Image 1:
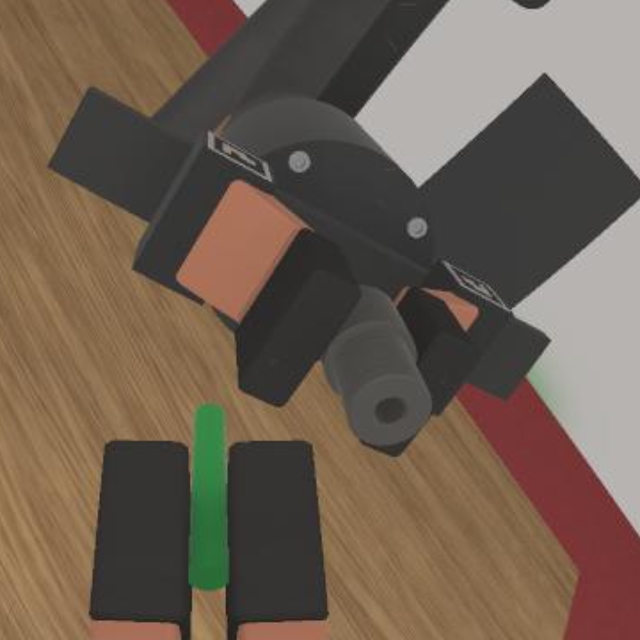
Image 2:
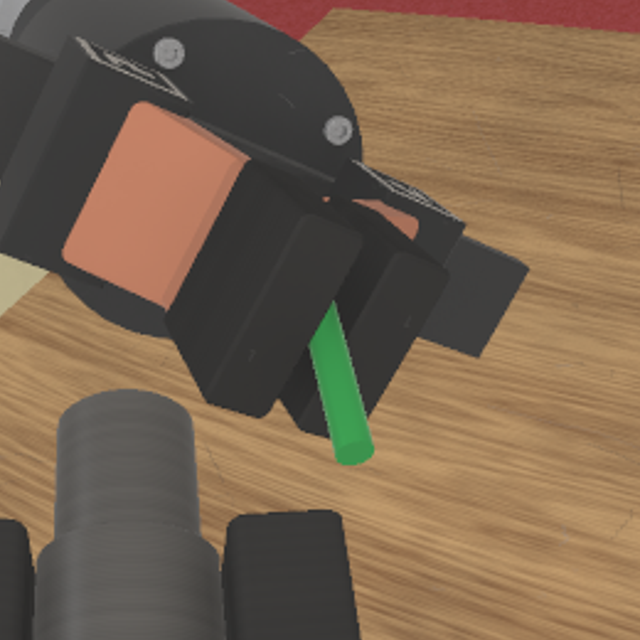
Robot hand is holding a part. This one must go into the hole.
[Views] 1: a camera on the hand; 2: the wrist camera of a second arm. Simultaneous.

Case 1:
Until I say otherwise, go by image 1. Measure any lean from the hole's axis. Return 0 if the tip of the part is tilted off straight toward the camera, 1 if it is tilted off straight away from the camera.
0
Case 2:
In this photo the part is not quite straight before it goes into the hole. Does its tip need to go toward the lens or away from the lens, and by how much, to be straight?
Away from the lens, 4°
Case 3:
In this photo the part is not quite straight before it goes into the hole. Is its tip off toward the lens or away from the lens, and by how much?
Toward the lens, 4°
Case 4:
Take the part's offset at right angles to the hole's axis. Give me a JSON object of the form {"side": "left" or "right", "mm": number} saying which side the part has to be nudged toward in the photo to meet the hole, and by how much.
{"side": "right", "mm": 26.7}
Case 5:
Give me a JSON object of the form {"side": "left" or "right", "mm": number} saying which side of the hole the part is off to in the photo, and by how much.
{"side": "left", "mm": 26.7}
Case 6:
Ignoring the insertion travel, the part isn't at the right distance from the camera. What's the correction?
Move it farther from the camera.
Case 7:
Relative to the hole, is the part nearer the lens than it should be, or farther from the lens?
Nearer
